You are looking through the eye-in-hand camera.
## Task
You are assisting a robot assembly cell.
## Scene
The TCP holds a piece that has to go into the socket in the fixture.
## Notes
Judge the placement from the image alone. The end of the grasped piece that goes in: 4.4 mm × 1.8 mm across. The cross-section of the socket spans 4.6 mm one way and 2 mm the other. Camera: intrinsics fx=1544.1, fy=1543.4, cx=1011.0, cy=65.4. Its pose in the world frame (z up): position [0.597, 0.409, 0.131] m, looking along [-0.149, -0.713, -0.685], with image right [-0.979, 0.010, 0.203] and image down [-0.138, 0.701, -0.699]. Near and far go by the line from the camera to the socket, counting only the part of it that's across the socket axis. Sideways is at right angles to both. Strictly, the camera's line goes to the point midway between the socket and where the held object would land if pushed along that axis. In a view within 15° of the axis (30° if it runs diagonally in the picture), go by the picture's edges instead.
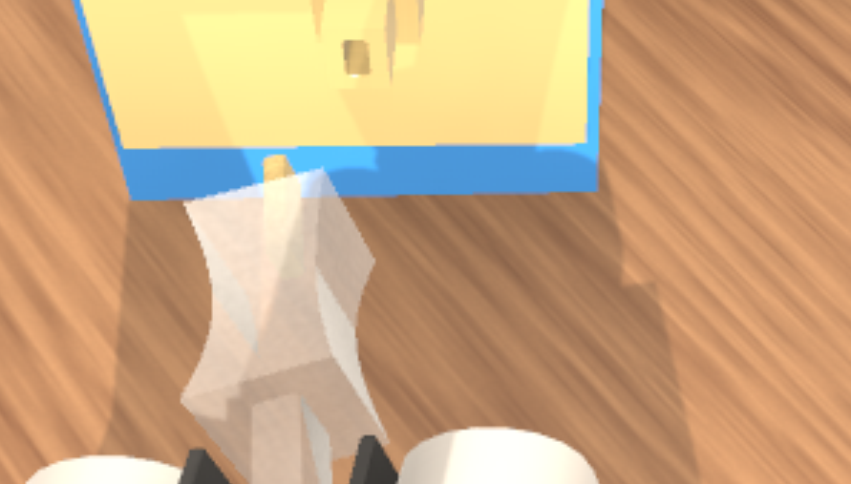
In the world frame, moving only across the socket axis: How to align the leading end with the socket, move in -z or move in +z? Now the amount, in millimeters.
+z, 3 mm
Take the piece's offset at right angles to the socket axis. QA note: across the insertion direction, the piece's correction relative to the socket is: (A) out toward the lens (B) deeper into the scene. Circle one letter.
A
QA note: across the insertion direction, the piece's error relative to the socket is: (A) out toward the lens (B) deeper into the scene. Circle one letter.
B
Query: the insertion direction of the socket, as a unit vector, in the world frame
[0.19, -0.98, 0.00]
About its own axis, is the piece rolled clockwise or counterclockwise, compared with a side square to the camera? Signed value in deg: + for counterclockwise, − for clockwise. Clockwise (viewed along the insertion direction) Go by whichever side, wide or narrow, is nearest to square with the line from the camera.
18.2
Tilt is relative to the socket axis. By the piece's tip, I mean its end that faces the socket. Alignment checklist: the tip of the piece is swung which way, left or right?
left
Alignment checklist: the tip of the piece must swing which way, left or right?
right
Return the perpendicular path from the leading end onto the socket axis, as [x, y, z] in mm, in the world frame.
[-5.1, -1.0, 2.6]
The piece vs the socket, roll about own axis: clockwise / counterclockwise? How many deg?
Counterclockwise, 13.0°
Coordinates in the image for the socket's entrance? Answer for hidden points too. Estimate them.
x=356, y=58
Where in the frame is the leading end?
x=281, y=171
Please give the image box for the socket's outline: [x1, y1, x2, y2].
[342, 40, 370, 76]
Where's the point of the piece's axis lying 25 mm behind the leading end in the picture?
x=290, y=421
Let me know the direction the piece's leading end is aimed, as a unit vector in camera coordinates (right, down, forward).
[-0.32, -0.70, 0.63]
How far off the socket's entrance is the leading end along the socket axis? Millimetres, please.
11 mm
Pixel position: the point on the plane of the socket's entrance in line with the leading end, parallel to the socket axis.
x=296, y=78
